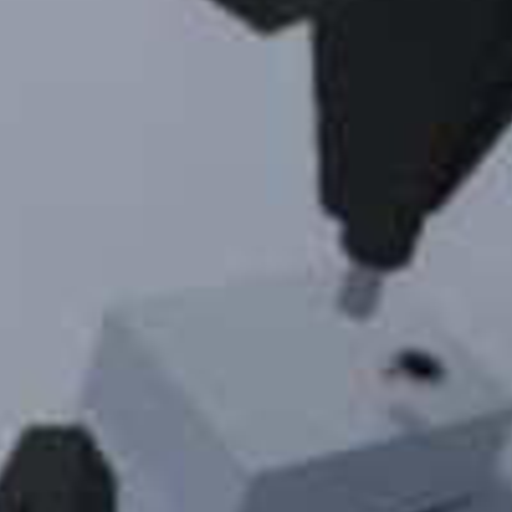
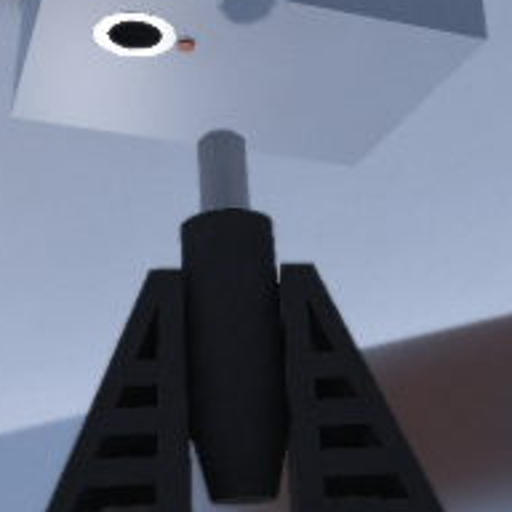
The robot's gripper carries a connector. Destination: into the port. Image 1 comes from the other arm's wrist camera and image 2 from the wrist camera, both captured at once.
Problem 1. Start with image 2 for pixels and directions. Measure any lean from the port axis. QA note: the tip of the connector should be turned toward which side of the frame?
Right
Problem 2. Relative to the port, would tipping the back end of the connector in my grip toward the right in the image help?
No
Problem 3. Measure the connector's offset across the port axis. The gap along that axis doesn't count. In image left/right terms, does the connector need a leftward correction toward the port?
Yes
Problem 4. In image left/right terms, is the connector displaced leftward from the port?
No
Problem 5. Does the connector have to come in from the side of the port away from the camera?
Yes
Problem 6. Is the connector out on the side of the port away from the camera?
Yes
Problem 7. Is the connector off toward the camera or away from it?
away
